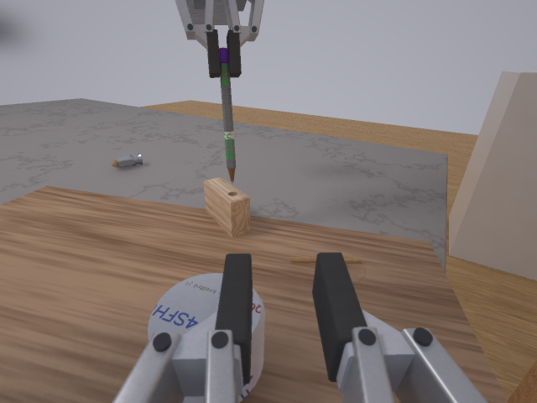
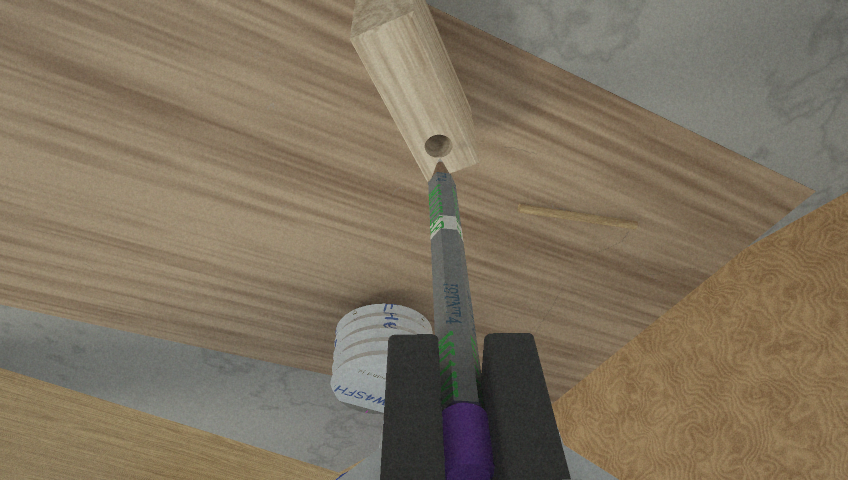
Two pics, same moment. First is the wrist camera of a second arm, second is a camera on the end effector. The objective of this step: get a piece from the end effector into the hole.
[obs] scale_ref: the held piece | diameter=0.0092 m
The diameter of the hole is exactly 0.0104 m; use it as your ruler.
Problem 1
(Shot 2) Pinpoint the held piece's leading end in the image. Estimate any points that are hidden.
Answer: (439, 159)
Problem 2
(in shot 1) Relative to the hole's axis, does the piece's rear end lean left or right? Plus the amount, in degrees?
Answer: left, 2.1°
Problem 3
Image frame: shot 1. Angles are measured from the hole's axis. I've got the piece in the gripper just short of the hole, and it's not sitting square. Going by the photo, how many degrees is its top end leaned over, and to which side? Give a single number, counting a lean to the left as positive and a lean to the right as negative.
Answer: 2.1°
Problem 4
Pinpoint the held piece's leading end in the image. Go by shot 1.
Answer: (232, 186)
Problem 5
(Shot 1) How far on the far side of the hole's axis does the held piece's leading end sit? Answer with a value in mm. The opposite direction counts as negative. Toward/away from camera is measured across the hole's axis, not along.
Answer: 0
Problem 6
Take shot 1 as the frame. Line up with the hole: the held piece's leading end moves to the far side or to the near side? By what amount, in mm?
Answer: 0 mm
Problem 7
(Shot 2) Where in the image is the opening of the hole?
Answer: (438, 146)
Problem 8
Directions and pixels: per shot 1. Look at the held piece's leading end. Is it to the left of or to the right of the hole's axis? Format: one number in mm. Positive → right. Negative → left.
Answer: 0
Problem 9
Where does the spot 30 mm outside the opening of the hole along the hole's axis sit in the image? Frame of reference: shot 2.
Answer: (443, 199)
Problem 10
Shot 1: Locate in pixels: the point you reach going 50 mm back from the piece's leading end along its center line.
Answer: (229, 135)
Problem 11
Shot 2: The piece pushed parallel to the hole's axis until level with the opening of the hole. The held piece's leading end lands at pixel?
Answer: (438, 145)
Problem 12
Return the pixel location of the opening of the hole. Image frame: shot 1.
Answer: (232, 193)
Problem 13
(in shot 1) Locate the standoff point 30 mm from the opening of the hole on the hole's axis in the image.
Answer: (232, 165)
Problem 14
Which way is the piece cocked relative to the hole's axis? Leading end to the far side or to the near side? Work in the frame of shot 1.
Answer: near side
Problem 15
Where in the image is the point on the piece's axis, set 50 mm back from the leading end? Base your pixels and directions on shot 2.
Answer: (446, 234)
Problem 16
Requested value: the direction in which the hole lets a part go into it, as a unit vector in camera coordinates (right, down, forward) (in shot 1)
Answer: [-0.03, 0.89, 0.45]
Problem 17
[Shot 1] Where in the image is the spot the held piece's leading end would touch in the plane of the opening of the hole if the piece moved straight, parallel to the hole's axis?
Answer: (232, 193)
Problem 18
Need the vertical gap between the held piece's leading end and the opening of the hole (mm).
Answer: 8 mm
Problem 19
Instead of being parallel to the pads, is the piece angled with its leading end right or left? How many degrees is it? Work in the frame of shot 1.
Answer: 0.0°
